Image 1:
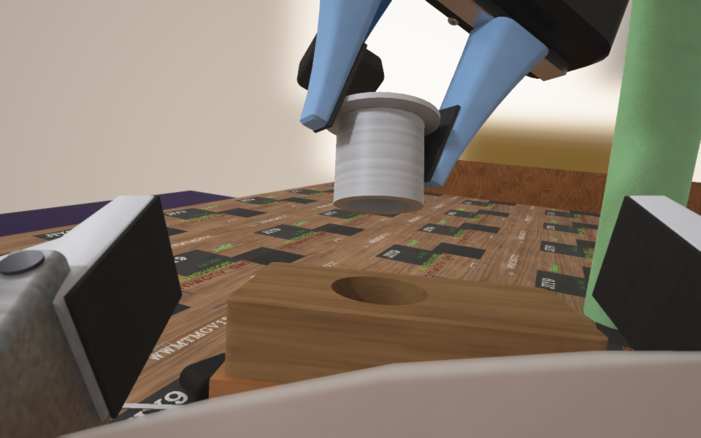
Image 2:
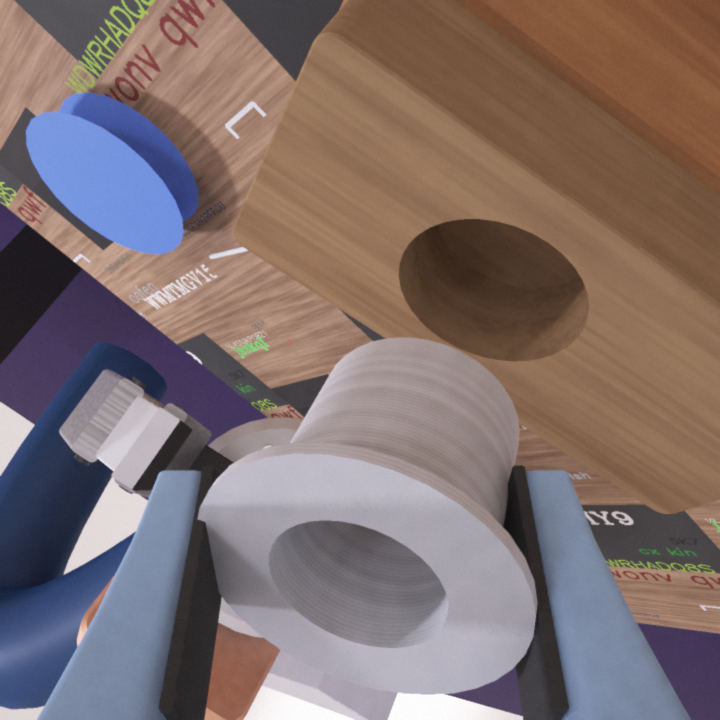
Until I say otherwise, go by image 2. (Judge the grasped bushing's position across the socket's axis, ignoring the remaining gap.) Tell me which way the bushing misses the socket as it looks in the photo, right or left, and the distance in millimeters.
Left, 3.3 millimeters

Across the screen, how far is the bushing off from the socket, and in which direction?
3.3 mm to the left

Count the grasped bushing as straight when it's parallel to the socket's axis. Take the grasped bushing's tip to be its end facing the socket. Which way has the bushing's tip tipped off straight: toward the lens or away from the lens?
Away from the lens, by 17.3°.

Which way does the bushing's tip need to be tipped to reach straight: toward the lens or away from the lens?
Toward the lens, by 17.3°.

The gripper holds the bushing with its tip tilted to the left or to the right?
The tip is tilted to the left.
